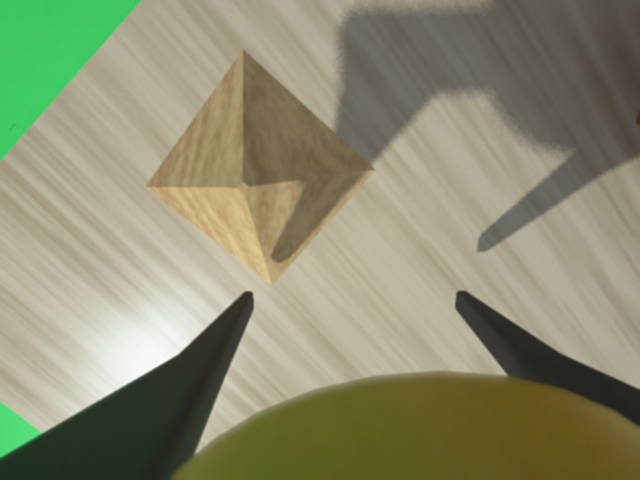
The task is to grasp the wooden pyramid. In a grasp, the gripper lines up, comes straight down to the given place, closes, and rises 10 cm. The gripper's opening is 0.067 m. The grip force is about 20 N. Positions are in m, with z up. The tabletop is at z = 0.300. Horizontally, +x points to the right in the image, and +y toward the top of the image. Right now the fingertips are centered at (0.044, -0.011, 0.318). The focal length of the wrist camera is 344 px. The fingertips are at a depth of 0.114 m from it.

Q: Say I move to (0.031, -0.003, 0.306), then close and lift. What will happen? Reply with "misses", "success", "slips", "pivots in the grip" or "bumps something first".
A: slips

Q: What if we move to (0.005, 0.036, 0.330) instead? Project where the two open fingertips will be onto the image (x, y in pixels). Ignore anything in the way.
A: (88, 156) and (342, 155)

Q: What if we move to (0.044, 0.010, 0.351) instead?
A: (220, 280) and (521, 279)
